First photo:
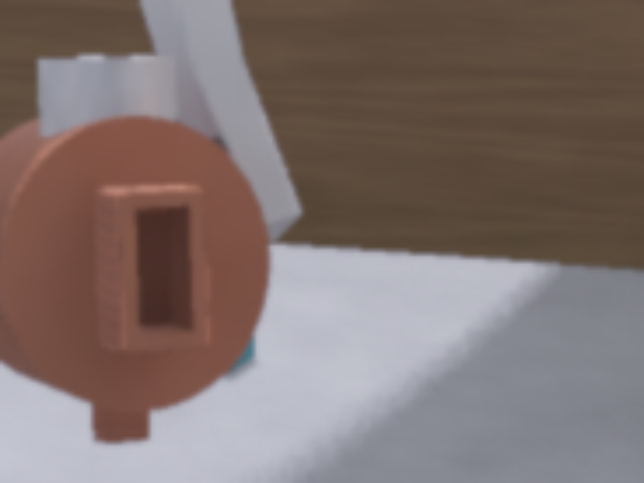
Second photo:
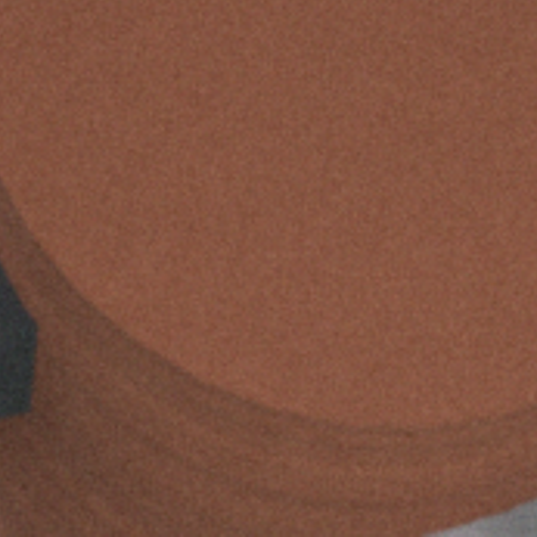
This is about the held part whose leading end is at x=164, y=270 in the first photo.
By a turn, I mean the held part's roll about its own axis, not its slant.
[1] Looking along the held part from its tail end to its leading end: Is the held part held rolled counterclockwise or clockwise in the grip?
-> counterclockwise
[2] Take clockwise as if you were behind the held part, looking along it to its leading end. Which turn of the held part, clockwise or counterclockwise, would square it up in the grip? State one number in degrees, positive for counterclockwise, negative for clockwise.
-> -14.2
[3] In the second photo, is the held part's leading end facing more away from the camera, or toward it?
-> away
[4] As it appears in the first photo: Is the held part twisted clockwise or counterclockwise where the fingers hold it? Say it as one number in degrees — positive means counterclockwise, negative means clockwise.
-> -14.2
